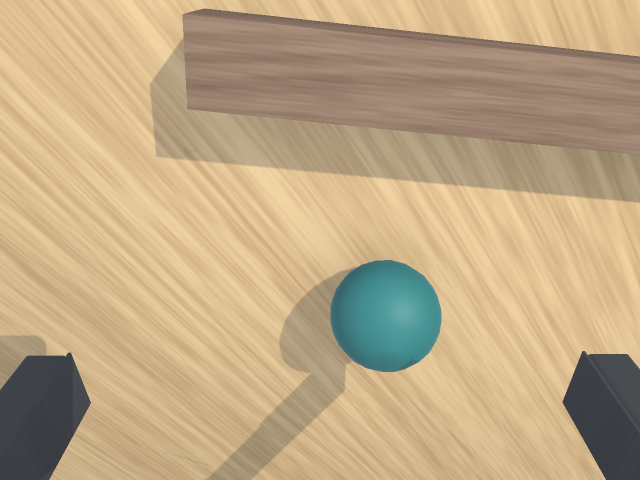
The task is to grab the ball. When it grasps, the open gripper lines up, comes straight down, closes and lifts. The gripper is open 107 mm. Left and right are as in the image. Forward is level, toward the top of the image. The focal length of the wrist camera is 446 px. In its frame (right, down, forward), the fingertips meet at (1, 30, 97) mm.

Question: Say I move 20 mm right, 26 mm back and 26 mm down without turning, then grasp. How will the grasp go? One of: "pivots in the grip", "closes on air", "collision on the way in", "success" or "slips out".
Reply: closes on air
